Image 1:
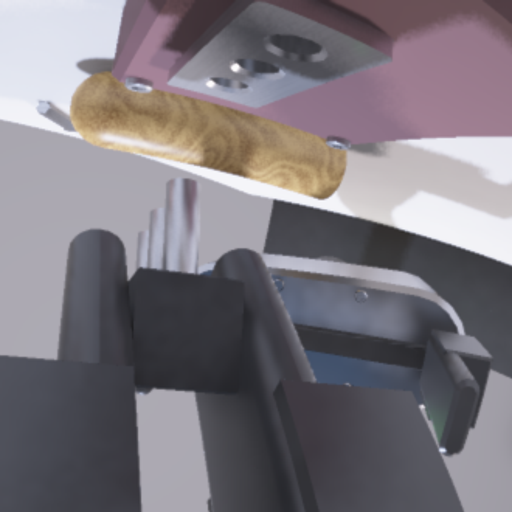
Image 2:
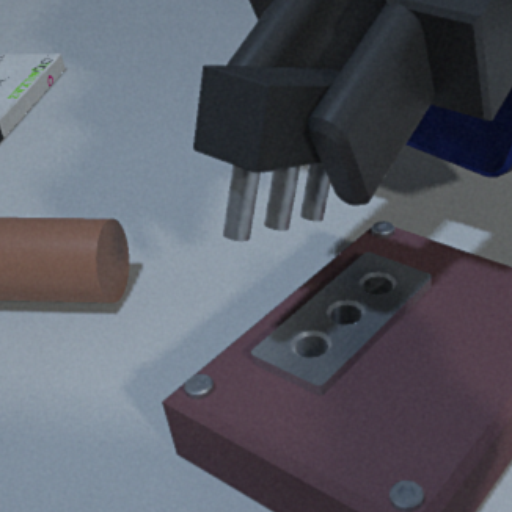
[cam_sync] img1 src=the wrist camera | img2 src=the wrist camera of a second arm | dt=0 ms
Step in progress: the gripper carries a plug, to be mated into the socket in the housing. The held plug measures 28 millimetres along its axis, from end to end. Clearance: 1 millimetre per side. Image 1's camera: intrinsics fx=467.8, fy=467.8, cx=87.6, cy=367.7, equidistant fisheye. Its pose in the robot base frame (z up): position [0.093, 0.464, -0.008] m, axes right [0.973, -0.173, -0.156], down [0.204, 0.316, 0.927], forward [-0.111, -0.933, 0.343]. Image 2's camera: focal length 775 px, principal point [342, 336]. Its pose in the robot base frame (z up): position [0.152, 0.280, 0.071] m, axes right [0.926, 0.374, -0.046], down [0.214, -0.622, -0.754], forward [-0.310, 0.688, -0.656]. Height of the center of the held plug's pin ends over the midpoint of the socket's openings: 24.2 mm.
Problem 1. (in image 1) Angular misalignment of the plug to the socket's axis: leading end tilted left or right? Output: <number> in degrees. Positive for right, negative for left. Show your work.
Leading end at [164, 213]
20 mm back along its center line: [157, 337]
If it were straight, that would be at [142, 331]
The difference has a component of 17.5 px right
At about 6.22 px/mm, that's 17.5 / 6.22 = 2.8 mm
Its back end leans asin(2.8 / 20) = 8° that way, so its leading end points left
Answer: -8
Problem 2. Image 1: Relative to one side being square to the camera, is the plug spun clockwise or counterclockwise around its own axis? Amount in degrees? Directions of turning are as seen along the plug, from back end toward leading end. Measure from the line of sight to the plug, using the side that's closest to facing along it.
clockwise, 11°
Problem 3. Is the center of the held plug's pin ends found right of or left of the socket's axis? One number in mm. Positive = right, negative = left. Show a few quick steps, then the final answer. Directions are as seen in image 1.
Leading end at [164, 213], socket at [256, 69]
Gap along the axis ≈ 24.2 mm
Pushed straight in, it lands at [188, 71]
Its miss has a component of 67.0 px left
Scale that way ≈ 6.61 px/mm
Offset = 67.0 / 6.61 = 10.1 mm
Answer: -10.1
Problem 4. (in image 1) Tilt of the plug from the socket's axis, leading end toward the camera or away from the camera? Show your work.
If it were straight, the plug would be seen about 90° from end-on
It's seen about 70° from end-on
Its back end leans 90 - 70 = 20° toward the camera, so its leading end points away from the camera
Answer: away
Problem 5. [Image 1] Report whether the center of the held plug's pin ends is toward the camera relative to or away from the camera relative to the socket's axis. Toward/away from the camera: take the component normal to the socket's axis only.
away
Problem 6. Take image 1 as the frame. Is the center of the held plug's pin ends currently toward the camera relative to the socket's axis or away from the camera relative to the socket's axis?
away
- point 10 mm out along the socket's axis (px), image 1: [247, 132]
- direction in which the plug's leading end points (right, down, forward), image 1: [0.08, -1.00, 0.01]
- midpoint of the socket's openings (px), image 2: [345, 312]
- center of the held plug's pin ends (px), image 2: [276, 226]
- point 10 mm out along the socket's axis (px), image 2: [343, 274]
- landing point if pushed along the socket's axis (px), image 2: [288, 325]
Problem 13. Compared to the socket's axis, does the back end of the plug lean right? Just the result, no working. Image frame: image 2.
yes
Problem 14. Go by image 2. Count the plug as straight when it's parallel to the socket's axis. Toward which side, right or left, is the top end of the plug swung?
right
